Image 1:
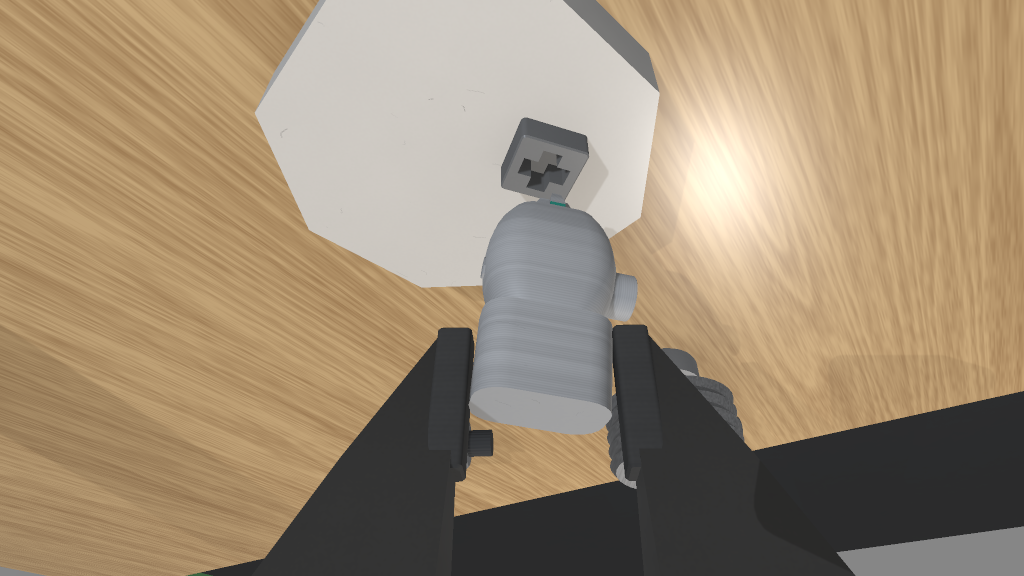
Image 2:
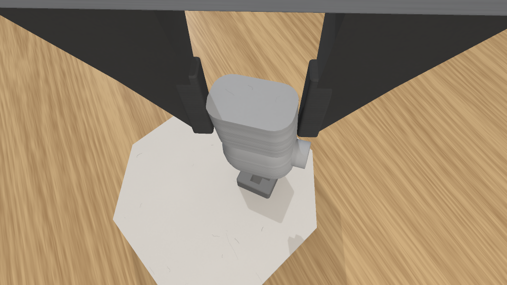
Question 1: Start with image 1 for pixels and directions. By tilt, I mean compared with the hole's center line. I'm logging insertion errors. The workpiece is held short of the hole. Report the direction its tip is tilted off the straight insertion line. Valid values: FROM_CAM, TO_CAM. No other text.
TO_CAM
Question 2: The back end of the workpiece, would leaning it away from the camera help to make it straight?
No
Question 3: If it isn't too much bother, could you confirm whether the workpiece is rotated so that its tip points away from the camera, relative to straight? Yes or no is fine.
No
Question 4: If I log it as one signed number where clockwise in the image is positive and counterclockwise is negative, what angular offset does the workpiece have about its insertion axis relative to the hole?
-7.6°
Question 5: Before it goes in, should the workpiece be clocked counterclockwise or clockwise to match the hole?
clockwise
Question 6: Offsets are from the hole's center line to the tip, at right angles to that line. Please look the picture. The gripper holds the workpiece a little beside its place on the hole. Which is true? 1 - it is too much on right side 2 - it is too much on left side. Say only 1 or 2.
1
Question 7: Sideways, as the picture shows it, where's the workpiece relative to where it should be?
Too far right
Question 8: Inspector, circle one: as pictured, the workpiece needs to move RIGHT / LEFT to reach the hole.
Left
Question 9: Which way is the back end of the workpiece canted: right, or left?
It's canted left.
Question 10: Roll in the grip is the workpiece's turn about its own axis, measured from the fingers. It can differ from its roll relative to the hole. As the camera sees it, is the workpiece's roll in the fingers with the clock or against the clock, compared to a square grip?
with the clock
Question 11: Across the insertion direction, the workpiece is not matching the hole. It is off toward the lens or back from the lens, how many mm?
Back from the lens, 1 mm.
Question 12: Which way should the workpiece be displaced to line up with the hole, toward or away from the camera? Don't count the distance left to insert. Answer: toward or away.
toward
